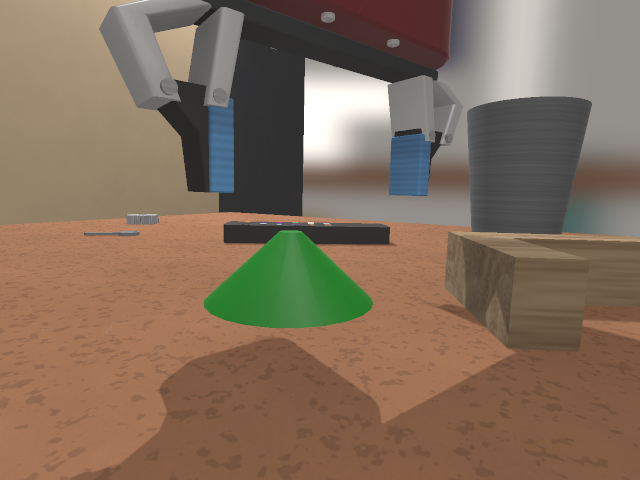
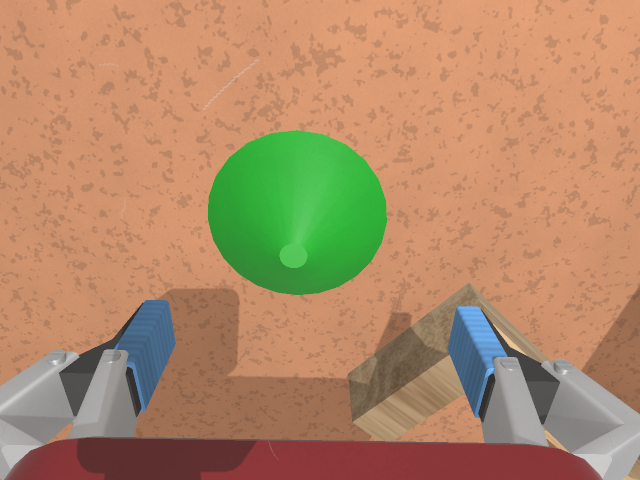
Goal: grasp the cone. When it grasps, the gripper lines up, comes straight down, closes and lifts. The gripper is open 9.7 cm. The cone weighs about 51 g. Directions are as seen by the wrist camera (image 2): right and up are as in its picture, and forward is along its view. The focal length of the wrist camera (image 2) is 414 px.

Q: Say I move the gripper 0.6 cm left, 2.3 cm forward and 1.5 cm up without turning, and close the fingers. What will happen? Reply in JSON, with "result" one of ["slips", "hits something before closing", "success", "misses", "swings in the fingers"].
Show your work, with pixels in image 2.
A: Open fingertips: (177, 274) and (417, 279)
Their height above the table: 2.2 cm
Way in: clear.
The fingers overlap it by 0.8 cm from their tips.
They meet a corner or a slope.
That's too steep for friction to hold.
Answer: {"result": "slips"}

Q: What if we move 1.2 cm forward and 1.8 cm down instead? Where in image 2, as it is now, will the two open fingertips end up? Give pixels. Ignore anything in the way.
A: (183, 364) and (441, 368)

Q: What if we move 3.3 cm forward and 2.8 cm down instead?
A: (200, 372) and (426, 376)

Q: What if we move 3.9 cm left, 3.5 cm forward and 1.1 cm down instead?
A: (112, 331) and (336, 335)

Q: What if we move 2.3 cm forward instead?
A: (193, 311) and (433, 316)
